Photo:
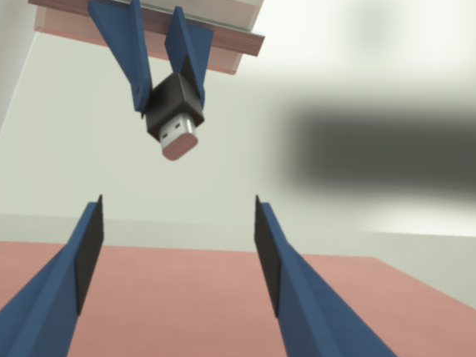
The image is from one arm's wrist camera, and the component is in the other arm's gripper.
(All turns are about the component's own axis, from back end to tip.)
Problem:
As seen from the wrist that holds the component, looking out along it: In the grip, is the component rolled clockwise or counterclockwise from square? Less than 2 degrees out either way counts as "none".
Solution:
counterclockwise
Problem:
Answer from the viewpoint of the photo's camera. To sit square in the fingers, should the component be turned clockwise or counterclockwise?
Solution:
counterclockwise
